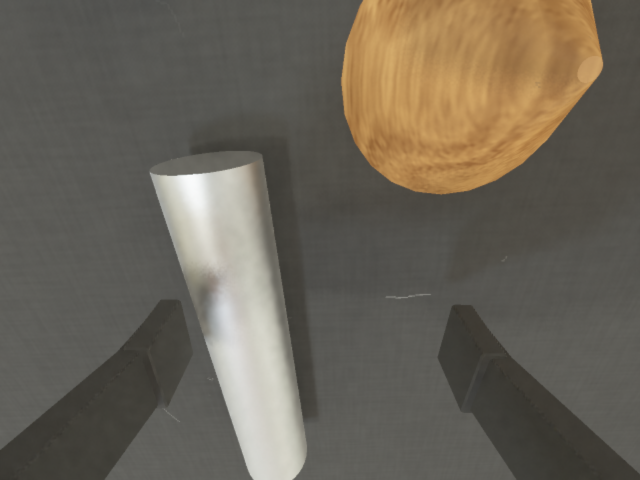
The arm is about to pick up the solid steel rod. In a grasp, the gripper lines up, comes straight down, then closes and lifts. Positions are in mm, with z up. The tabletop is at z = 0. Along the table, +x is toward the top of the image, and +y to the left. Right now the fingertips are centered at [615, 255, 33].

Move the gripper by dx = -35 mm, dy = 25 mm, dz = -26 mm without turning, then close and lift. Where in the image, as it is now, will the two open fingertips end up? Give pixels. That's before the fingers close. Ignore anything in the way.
[172, 344] and [359, 347]

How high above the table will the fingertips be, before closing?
8 mm

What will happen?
It's held firmly, and lifts cleanly.

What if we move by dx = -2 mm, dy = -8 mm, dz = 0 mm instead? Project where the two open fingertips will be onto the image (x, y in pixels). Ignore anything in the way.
[210, 332] and [464, 337]

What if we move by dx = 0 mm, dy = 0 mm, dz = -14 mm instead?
[202, 301] and [430, 305]

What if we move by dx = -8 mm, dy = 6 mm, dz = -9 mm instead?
[185, 326] and [415, 330]

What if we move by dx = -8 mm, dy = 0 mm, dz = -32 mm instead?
[218, 291] and [415, 294]

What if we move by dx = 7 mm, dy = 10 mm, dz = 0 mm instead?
[155, 313] and [418, 318]
